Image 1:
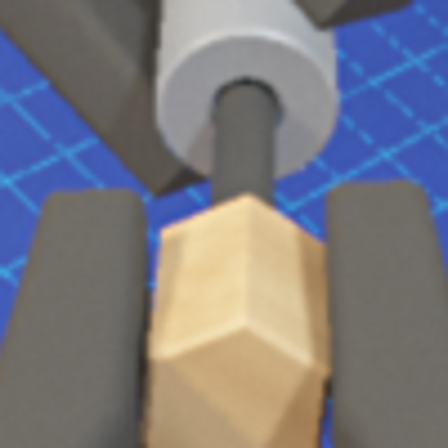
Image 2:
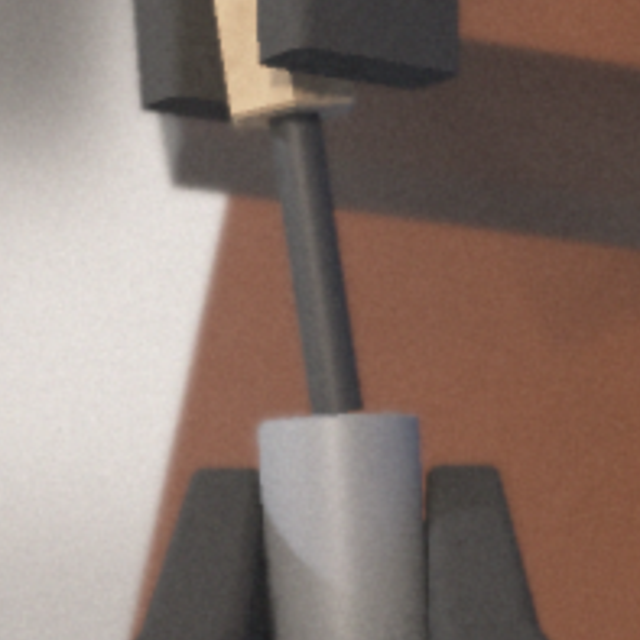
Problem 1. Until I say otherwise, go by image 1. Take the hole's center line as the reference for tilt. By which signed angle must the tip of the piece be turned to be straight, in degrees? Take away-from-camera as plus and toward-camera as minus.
-7°
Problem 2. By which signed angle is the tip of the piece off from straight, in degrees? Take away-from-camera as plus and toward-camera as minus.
+7°
